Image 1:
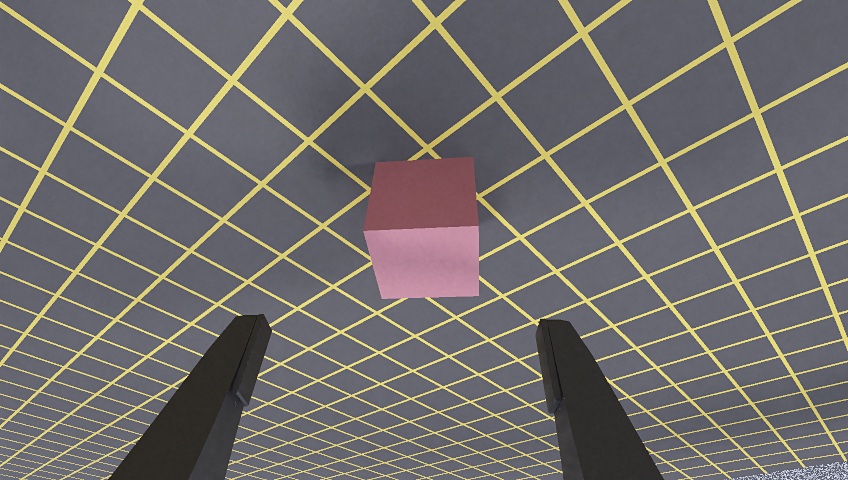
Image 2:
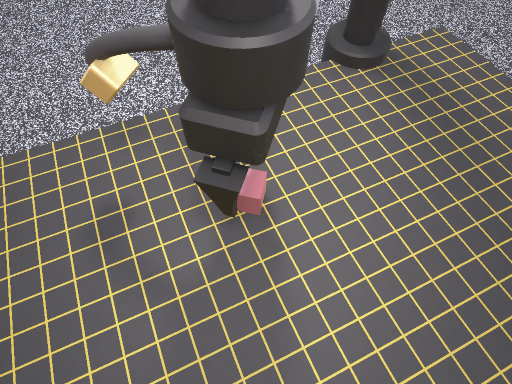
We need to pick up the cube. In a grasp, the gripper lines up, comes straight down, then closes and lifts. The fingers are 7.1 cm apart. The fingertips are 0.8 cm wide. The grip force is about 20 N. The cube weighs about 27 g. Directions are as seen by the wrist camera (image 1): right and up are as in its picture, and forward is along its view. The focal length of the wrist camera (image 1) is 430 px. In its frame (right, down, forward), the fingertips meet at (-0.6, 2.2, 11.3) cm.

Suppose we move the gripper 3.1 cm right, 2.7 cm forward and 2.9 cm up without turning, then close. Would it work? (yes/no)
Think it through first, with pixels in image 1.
Open fingertips: (393, 218) and (611, 219)
Their height above the table: 1.0 cm
Way in: a finger hits the cube at (386, 258).
Answer: no
